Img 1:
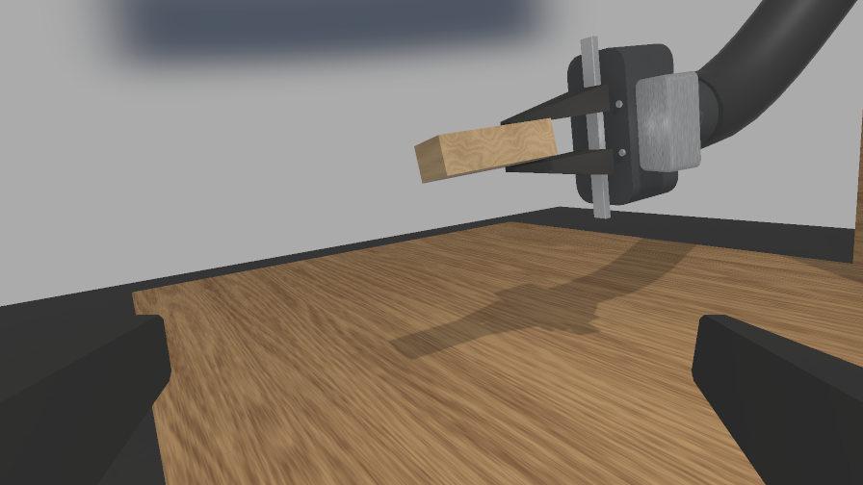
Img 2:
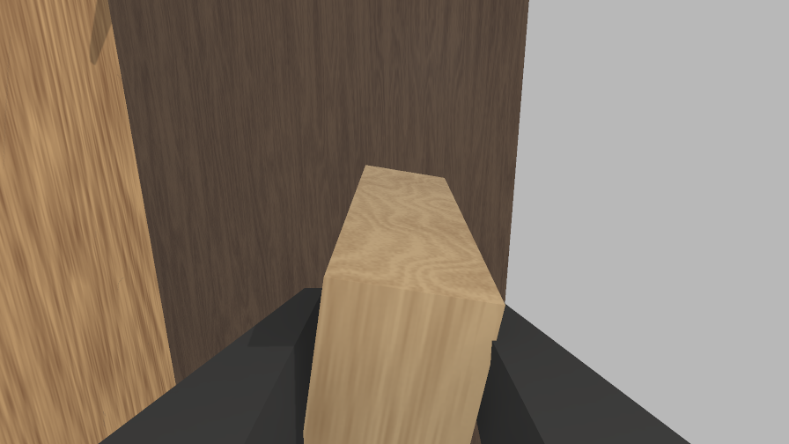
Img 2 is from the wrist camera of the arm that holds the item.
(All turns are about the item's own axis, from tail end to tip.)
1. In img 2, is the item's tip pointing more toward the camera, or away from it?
Away
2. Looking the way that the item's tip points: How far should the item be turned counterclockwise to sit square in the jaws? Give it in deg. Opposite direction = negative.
9
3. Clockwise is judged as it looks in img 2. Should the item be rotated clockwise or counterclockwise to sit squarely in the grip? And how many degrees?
Counterclockwise, 9°
